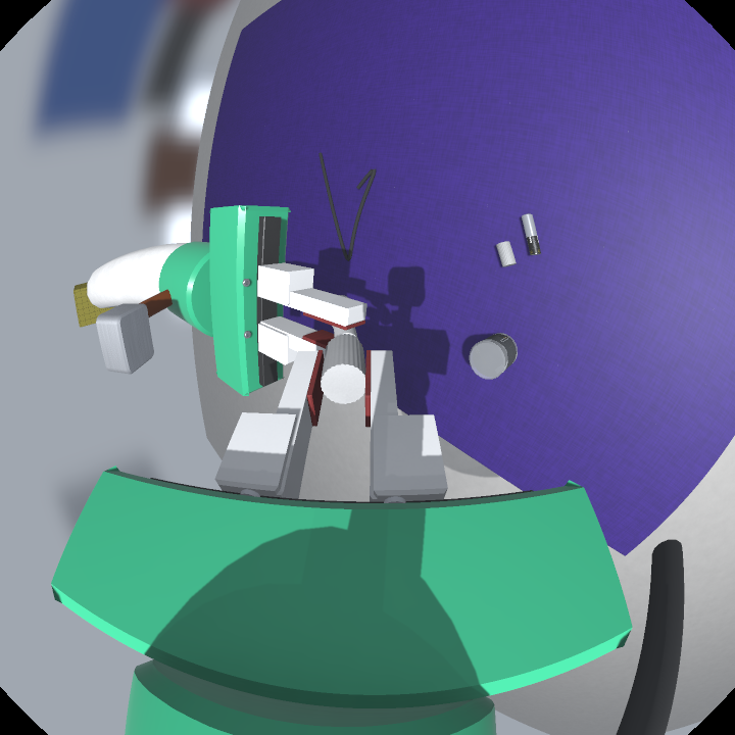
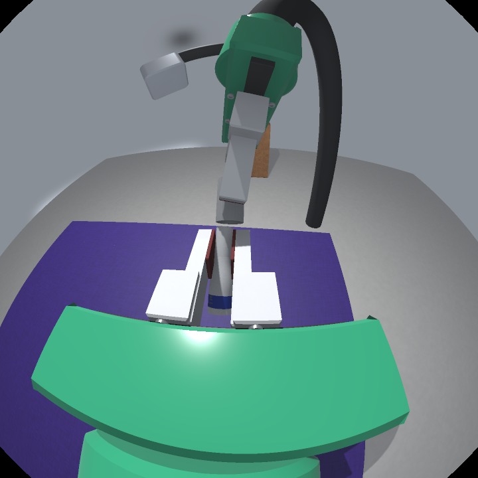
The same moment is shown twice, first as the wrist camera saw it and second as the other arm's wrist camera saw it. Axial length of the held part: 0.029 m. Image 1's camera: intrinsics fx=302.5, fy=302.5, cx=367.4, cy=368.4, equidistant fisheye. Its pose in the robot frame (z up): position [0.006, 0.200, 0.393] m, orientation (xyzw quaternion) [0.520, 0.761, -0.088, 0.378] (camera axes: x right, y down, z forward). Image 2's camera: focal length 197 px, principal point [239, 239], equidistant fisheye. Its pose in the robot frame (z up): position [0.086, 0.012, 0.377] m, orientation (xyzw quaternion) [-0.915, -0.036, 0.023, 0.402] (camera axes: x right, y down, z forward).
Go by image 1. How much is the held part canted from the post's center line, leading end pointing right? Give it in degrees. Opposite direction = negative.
+4
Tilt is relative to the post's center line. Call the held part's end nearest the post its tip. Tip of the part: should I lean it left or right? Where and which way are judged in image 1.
Left.
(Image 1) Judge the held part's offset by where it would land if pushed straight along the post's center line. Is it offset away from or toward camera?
Away
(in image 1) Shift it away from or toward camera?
Toward
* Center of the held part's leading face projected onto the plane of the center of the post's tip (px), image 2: [229, 227]
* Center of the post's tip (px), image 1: [347, 343]
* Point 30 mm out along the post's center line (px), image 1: [353, 377]
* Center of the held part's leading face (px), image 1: [344, 352]
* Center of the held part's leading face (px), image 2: [229, 222]
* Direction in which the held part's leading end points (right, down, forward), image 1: [-0.06, -0.48, 0.88]
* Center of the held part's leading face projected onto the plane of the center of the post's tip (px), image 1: [343, 349]
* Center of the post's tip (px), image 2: [225, 228]
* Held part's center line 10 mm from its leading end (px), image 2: [230, 207]
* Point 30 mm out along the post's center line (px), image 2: [228, 186]
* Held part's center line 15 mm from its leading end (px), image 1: [344, 367]
